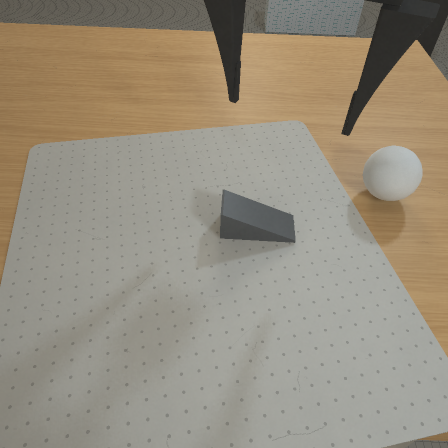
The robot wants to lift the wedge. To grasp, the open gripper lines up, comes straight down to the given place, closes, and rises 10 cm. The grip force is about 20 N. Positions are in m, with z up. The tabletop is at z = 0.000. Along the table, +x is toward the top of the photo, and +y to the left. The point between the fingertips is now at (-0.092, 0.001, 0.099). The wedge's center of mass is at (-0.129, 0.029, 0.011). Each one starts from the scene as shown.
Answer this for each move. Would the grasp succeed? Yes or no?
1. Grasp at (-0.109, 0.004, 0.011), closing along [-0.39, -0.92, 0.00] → No
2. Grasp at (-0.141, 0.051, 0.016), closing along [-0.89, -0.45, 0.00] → No
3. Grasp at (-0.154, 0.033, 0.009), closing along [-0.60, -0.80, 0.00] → No
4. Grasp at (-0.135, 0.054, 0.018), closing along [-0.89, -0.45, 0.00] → No
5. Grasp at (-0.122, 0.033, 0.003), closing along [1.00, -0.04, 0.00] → Yes
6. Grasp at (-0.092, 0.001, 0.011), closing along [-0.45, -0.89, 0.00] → No
